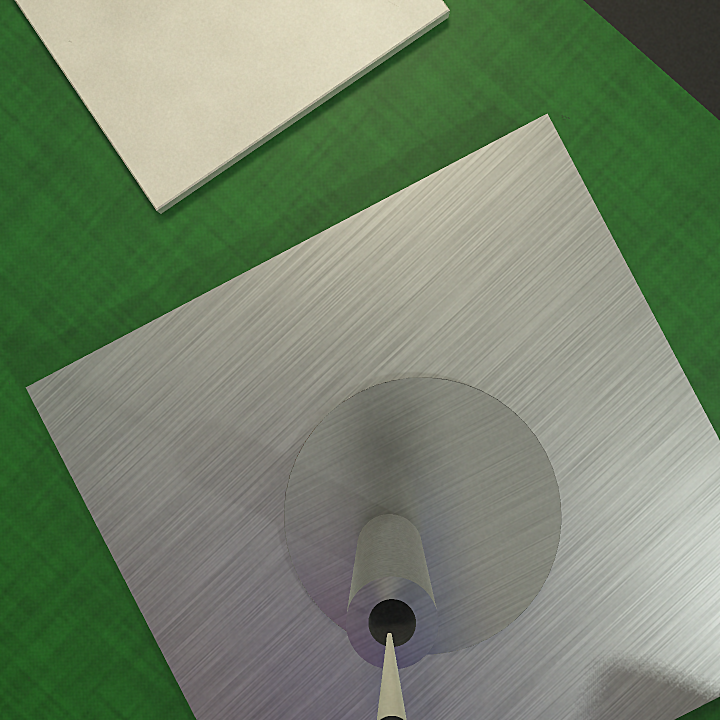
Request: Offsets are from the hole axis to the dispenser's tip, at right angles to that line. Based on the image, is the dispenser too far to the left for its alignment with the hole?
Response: Yes
